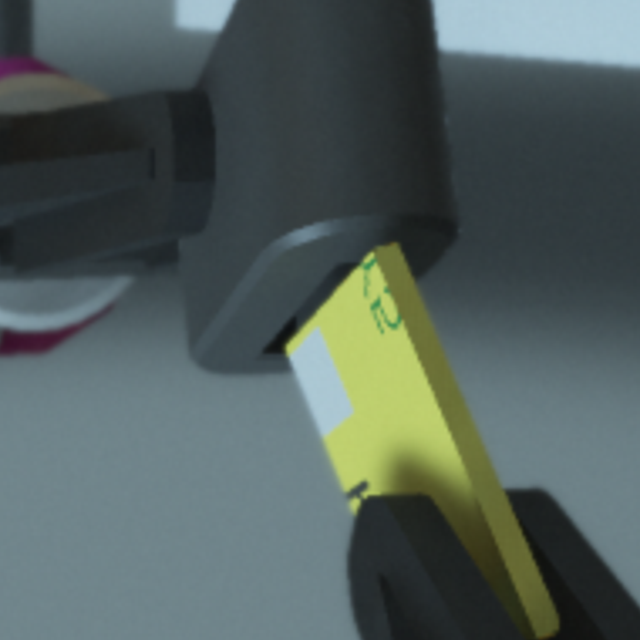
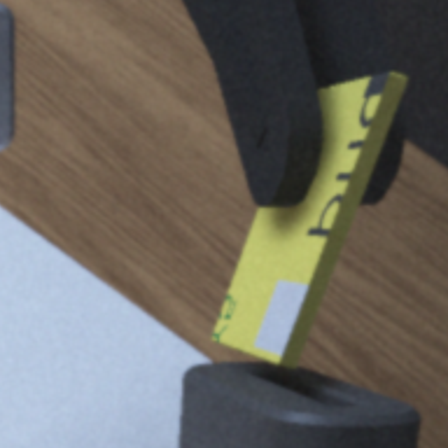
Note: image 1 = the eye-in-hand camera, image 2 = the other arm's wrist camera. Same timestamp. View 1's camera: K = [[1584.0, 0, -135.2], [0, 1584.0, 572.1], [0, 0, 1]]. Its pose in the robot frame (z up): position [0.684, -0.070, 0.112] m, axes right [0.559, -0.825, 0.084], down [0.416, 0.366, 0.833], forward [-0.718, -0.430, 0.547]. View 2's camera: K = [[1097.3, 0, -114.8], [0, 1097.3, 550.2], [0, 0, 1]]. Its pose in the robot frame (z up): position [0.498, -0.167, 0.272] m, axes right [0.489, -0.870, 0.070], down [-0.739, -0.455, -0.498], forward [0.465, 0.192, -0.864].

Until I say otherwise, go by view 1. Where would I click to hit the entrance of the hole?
x=318, y=315
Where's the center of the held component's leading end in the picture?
x=335, y=298
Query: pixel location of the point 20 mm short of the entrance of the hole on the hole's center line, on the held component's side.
x=340, y=529
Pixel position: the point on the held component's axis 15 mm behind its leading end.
x=404, y=461
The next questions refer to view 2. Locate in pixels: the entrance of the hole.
x=301, y=386
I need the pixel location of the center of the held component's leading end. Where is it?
x=249, y=354
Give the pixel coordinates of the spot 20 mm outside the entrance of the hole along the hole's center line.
x=319, y=203
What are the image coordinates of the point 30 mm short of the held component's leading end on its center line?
x=342, y=103
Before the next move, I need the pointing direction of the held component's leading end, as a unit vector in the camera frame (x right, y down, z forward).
[-0.27, 0.92, 0.28]
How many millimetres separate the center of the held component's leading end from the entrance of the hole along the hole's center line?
2 mm
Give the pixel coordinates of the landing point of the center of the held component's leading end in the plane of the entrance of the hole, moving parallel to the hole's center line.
x=247, y=372
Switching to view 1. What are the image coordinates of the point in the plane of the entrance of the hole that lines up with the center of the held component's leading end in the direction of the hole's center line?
x=332, y=272
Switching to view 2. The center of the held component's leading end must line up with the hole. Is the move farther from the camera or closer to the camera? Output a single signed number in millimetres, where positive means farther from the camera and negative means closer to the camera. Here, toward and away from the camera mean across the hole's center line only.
-10
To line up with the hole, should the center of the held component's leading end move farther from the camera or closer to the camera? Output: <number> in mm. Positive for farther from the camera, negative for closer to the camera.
-10
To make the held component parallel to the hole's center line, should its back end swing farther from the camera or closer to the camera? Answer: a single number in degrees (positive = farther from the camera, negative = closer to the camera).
-6
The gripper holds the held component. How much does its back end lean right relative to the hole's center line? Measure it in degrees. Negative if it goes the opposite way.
16
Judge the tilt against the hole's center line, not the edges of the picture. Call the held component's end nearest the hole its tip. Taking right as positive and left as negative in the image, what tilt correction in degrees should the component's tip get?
16°
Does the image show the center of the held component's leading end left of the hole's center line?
Yes
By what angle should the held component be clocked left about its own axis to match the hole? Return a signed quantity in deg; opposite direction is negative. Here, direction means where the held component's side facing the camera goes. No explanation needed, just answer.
0
